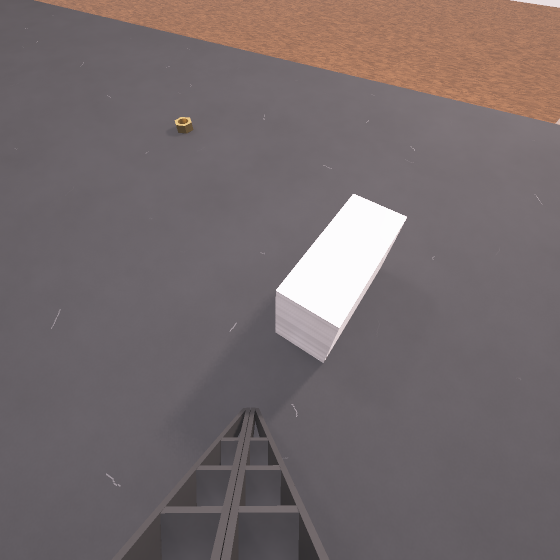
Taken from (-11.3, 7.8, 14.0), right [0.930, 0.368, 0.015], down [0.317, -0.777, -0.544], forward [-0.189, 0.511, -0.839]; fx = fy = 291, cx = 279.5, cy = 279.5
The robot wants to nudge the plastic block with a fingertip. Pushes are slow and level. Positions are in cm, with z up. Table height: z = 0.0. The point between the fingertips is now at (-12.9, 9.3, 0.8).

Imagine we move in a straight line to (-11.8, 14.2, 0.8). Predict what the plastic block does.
It slides along with almost no turn.

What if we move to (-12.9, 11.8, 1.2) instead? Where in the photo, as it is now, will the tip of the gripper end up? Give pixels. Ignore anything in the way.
(273, 355)
